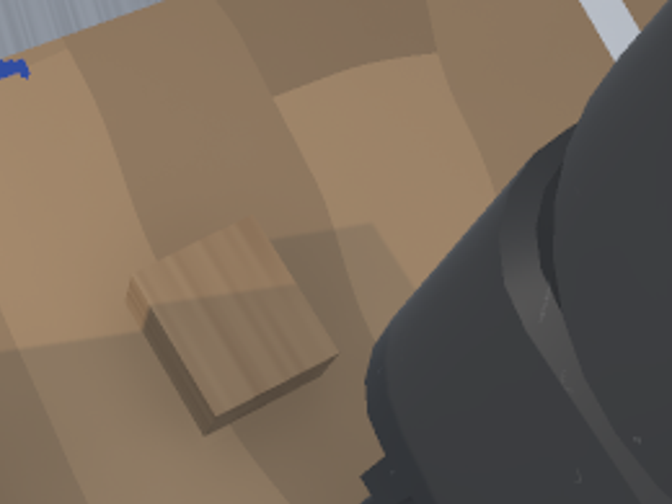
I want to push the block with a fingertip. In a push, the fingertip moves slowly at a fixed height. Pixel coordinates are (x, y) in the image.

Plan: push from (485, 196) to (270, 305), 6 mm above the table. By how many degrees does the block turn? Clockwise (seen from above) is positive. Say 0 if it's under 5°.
0
